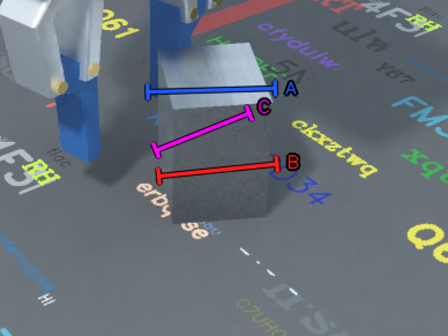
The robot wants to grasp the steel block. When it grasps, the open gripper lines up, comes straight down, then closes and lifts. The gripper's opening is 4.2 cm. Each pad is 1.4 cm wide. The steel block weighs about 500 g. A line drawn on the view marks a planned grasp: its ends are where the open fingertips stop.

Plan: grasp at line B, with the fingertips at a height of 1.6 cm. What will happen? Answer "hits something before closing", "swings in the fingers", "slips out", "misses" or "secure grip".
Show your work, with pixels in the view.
Open fingertips: [158, 176] and [276, 164]
Way in: clear.
The fingers overlap it by 3.1 cm from their tips.
Width at the pads: 3.3 cm
Once gripped, the pads press on it head-on.
Weight: about 500 g
Center of mass: [211, 132], 1.3 cm horizontally from the middle of where it's gripped
The pads can hold that.
Answer: secure grip
